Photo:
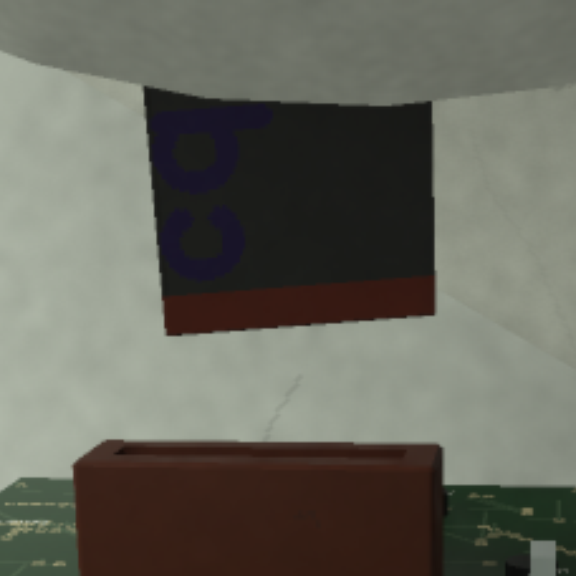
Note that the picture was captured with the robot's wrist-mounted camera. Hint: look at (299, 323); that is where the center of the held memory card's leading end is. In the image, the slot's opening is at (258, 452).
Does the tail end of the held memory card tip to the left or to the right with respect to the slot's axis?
left

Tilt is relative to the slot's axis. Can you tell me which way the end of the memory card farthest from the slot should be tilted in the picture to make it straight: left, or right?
Right

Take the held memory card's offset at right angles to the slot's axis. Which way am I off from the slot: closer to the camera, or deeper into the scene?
Deeper into the scene.

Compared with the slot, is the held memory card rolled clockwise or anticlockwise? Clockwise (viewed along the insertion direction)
anticlockwise

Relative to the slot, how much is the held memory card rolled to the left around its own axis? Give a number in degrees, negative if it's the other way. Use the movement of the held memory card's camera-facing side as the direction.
-13

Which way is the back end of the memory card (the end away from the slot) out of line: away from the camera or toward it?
Toward it

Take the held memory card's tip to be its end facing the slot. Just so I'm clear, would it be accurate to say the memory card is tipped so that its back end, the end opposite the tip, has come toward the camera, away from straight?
Yes
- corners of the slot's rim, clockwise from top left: (113, 454), (124, 446), (407, 449), (403, 458)
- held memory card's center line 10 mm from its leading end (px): (293, 211)
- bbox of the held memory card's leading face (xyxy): [165, 310, 435, 337]
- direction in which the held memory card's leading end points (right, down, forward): [0.07, 0.92, 0.39]
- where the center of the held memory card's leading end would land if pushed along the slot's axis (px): (302, 437)
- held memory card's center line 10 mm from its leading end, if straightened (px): (297, 208)
